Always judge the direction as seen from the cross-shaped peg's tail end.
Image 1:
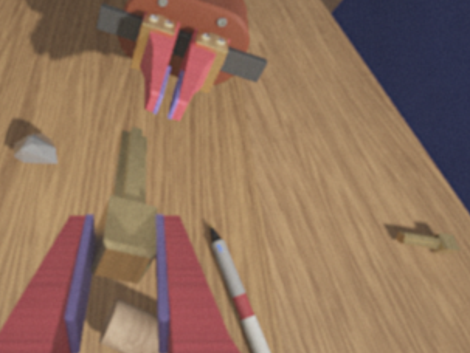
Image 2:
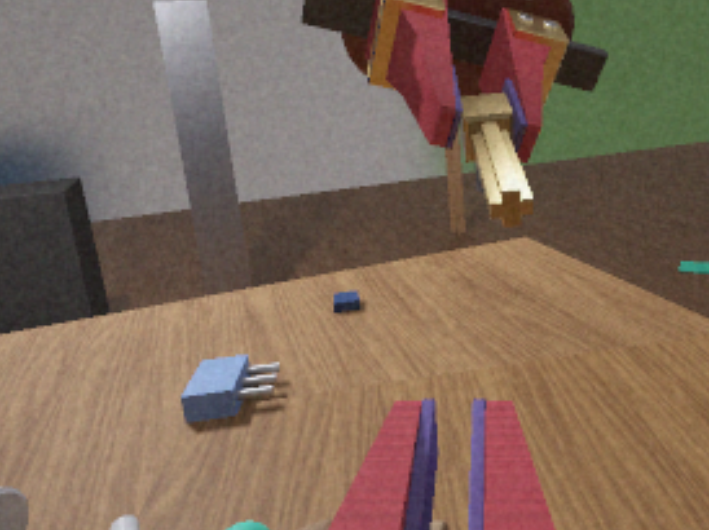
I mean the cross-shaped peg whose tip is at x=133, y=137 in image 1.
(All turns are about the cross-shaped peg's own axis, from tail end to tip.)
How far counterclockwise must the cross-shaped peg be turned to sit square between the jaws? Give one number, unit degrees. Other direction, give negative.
19
